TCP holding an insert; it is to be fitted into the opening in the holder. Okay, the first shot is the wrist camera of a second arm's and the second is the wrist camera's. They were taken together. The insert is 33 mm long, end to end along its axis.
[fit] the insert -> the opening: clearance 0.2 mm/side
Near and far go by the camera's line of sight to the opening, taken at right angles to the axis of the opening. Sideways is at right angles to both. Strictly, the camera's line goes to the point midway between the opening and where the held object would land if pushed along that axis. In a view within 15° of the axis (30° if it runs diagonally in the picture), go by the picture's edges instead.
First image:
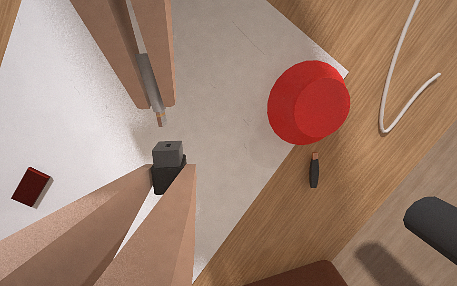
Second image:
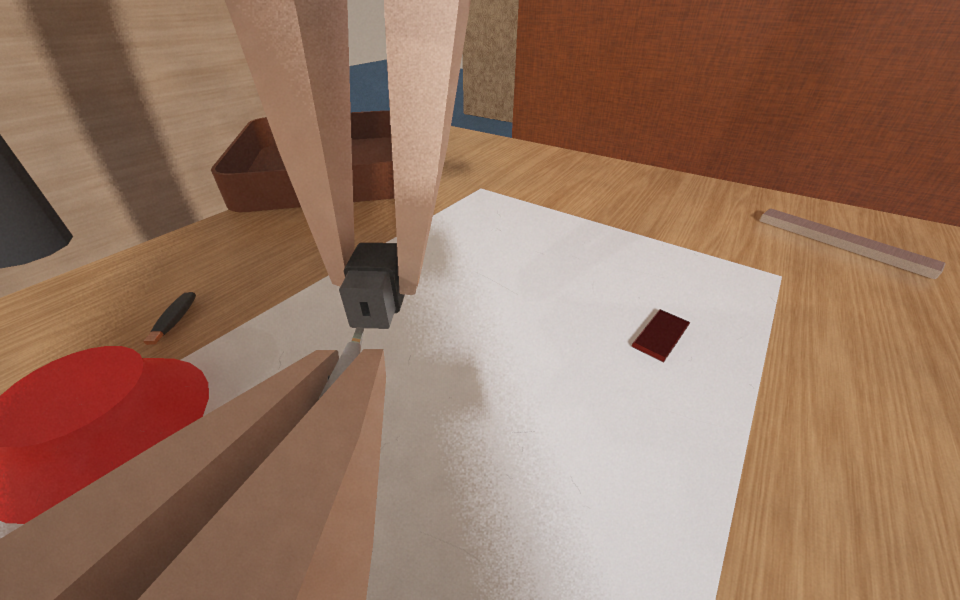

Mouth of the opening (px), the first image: [168, 145]
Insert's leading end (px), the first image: [163, 125]
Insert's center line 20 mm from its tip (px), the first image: [154, 85]
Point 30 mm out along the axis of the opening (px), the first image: [161, 87]
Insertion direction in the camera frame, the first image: [0.00, 0.95, 0.30]
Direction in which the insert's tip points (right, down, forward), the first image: [0.07, 0.91, 0.40]
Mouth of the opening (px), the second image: [365, 309]
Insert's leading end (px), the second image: [359, 334]
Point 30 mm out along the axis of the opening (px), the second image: [332, 386]
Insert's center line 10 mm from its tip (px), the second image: [351, 357]
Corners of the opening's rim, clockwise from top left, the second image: [359, 302], [367, 302], [370, 316], [362, 316]
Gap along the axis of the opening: 11.0 mm
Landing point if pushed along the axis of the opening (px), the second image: [369, 309]
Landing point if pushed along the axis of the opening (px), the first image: [165, 145]

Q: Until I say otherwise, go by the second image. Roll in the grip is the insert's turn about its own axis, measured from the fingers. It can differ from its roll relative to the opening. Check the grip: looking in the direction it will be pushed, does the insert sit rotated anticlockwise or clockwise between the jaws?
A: It sits rotated clockwise between the jaws.

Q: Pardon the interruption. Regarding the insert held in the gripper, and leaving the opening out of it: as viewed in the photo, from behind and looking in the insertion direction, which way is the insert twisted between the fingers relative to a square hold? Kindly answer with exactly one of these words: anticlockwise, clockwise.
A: clockwise

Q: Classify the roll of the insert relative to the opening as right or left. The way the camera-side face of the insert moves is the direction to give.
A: Right

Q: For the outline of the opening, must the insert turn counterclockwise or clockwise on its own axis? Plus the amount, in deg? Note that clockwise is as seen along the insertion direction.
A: 16° counterclockwise

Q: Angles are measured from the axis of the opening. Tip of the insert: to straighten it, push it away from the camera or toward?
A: Toward

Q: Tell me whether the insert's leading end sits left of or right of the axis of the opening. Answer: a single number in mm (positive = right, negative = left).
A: 1.3

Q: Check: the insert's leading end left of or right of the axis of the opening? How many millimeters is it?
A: 1.3 mm right

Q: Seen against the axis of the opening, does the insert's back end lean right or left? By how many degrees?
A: 2° right
